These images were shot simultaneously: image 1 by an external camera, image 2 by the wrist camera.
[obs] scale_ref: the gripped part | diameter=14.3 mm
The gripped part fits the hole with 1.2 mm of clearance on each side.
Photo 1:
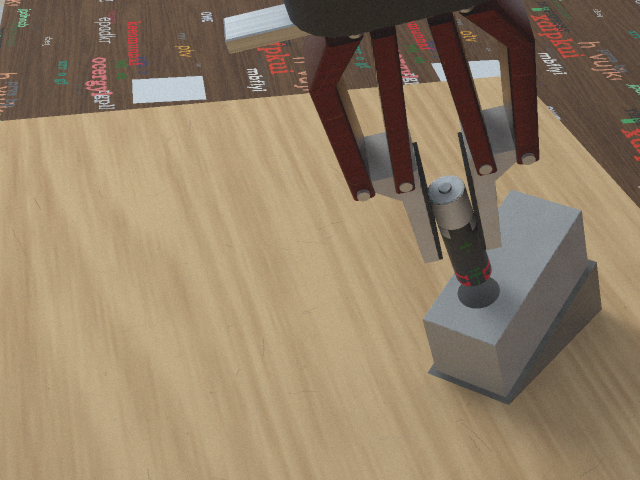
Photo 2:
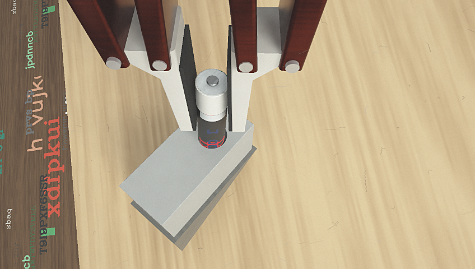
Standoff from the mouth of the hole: 6.7 mm
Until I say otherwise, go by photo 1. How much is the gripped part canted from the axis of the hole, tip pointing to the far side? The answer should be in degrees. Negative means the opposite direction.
+0.6
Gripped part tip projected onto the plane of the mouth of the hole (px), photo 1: [476, 283]
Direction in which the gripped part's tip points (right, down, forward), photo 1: [0.29, 0.63, 0.72]
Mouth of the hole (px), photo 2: [212, 135]
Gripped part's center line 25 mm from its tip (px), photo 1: [460, 232]
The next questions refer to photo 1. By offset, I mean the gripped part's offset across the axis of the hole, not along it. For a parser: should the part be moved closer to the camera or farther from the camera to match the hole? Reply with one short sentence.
It should be moved closer to the camera.
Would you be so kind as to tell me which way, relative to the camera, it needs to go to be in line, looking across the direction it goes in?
Toward the camera
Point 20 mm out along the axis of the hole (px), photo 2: [209, 117]
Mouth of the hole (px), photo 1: [478, 291]
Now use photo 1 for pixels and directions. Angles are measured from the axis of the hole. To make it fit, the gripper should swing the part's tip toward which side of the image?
Left
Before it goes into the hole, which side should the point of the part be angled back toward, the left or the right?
It should be angled back toward the left.
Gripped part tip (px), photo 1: [474, 272]
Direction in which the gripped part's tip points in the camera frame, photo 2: [-0.08, 0.46, 0.89]
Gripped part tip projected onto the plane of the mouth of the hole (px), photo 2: [212, 142]
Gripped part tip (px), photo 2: [211, 137]
